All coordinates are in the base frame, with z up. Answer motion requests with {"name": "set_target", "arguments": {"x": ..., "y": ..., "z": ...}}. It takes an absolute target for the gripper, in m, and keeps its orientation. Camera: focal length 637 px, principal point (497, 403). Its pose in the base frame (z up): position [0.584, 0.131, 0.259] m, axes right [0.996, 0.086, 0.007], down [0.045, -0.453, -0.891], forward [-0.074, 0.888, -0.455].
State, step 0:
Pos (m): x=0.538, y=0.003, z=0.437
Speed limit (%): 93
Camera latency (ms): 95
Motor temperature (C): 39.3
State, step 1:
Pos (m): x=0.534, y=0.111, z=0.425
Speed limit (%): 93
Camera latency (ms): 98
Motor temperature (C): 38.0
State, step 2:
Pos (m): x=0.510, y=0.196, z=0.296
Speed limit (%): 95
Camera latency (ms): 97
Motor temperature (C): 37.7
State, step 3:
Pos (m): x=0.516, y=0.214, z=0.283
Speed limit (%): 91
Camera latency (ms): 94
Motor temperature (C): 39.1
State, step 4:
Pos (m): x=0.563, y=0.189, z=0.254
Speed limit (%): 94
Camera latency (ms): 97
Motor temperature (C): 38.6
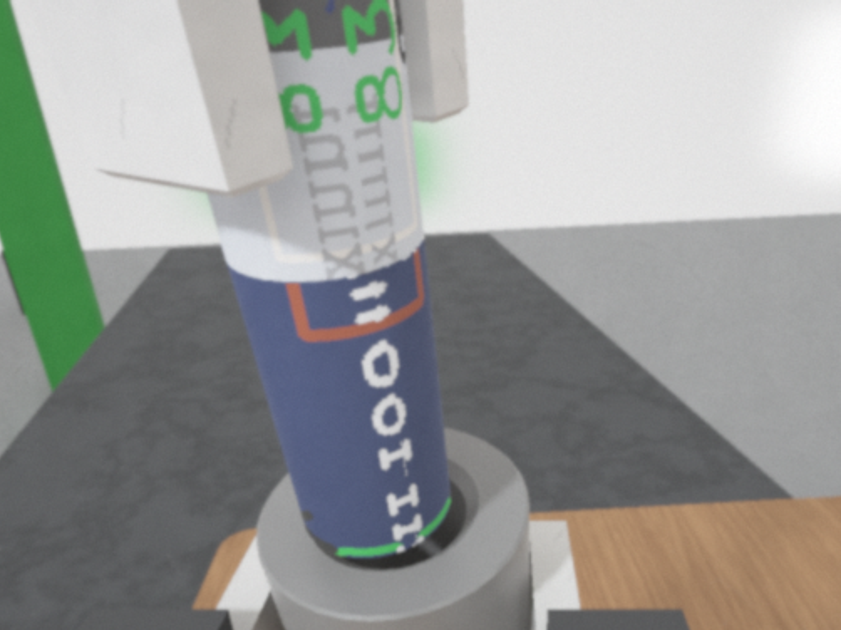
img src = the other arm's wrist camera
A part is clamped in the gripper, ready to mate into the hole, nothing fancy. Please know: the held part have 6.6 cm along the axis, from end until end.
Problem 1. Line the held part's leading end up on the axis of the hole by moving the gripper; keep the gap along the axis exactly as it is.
{"name": "set_target", "arguments": {"x": 0.564, "y": 0.192, "z": 0.254}}
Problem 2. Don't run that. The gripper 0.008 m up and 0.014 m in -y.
{"name": "set_target", "arguments": {"x": 0.563, "y": 0.175, "z": 0.262}}
